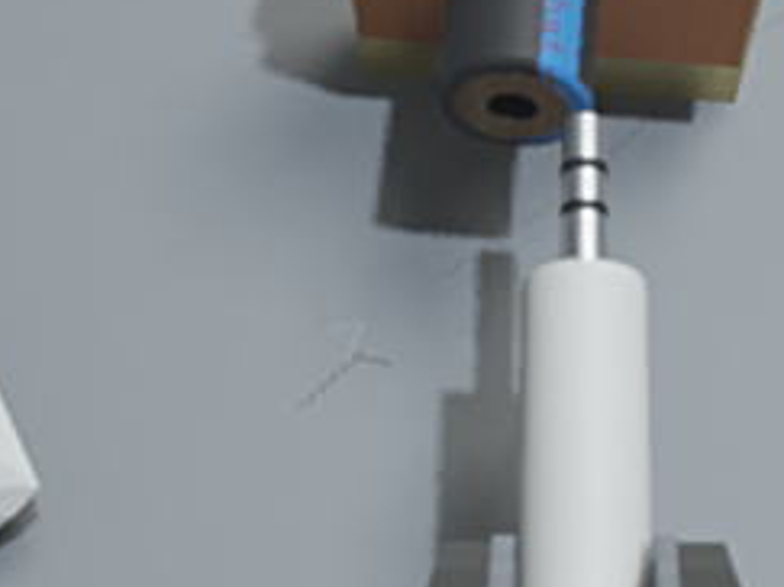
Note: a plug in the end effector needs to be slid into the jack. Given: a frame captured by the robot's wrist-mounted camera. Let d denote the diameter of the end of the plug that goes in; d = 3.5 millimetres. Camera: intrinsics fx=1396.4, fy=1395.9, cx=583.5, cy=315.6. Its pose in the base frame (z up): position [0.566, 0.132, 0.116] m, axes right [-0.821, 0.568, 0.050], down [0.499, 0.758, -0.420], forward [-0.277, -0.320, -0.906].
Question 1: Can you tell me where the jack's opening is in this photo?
(512, 107)

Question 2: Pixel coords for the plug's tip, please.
(583, 119)

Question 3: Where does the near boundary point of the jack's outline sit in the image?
(513, 92)

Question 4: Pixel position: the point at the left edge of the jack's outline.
(486, 105)

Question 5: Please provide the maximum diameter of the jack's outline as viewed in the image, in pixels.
53 px

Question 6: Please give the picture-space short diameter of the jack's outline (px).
29 px

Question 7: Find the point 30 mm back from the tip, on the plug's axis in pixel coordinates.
(583, 501)

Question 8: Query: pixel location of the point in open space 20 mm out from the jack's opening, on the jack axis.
(489, 343)

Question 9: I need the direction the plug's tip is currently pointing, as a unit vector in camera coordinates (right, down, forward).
[0.00, -0.92, 0.40]

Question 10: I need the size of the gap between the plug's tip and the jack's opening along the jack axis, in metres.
0.0014 m

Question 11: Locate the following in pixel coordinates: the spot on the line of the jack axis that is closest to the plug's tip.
(511, 123)

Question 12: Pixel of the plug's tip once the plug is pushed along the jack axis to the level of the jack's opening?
(585, 104)

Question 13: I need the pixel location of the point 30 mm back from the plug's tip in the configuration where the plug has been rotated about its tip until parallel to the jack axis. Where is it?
(557, 497)

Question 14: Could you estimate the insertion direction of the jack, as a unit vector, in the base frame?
[-0.62, -0.79, 0.00]

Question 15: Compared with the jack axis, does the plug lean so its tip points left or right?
Left

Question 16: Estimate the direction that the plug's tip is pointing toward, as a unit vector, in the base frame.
[-0.57, -0.82, 0.02]

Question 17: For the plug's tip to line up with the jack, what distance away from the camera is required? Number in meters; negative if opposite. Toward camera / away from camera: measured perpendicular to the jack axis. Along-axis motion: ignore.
0.0013

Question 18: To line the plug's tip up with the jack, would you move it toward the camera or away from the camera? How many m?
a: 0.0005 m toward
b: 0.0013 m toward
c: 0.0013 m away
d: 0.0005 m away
c

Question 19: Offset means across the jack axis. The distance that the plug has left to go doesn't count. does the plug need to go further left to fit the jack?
yes

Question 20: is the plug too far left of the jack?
no
